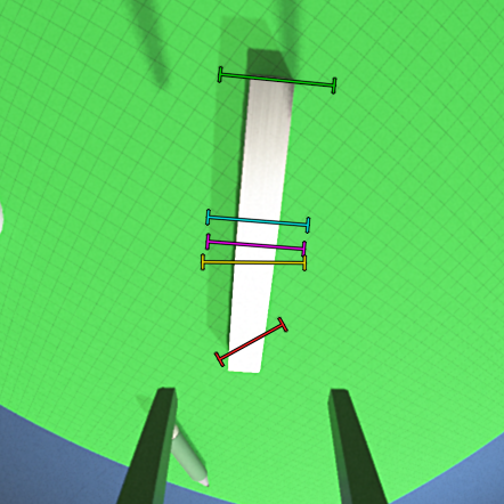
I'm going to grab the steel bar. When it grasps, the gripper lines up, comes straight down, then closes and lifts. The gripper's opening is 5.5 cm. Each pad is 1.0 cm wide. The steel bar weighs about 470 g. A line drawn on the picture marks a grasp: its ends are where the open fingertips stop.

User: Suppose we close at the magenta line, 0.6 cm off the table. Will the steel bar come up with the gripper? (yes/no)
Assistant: yes
